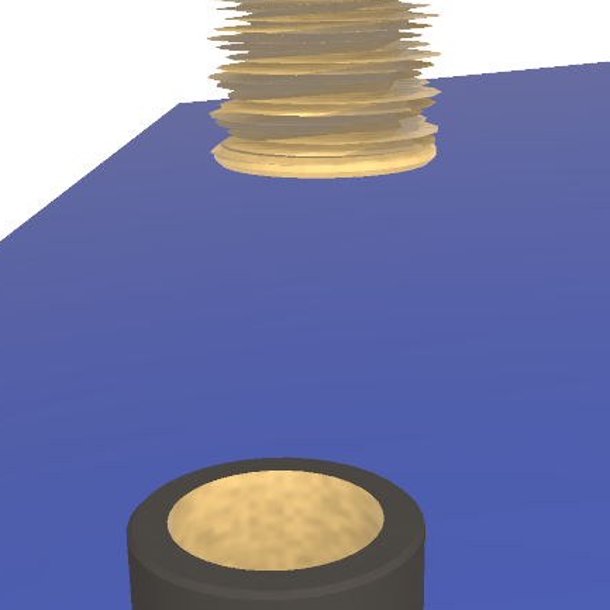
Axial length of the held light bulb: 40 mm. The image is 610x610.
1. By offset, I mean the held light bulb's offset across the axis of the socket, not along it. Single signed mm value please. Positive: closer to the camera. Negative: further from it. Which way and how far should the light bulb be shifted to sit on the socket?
-0.7
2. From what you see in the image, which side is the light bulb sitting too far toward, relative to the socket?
The right
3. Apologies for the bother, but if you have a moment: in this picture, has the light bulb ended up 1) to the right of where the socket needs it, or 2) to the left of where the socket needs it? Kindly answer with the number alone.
1
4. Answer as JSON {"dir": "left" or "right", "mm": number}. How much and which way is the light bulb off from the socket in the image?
{"dir": "right", "mm": 3.6}
